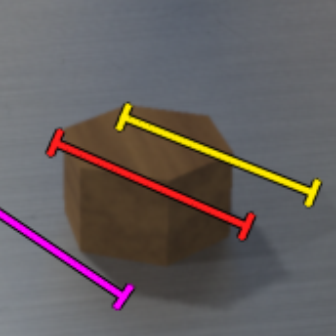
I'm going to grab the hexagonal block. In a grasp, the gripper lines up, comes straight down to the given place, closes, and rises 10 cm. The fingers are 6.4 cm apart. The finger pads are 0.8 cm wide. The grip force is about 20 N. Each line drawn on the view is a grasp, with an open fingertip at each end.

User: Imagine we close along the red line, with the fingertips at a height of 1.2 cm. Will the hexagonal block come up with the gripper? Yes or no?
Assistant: Yes
